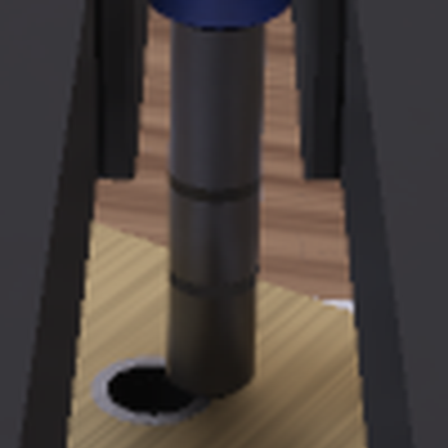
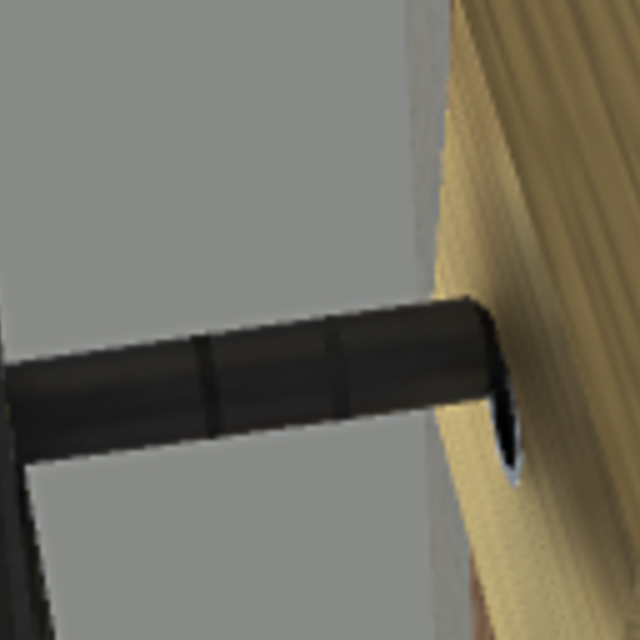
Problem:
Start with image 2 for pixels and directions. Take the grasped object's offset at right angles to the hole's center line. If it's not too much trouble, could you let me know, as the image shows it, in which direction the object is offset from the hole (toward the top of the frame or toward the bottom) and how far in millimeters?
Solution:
Toward the top of the frame, 4.2 mm
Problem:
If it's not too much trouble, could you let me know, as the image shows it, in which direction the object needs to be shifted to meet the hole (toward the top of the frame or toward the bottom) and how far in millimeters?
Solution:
Toward the bottom of the frame, 4.2 mm
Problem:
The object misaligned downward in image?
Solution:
No
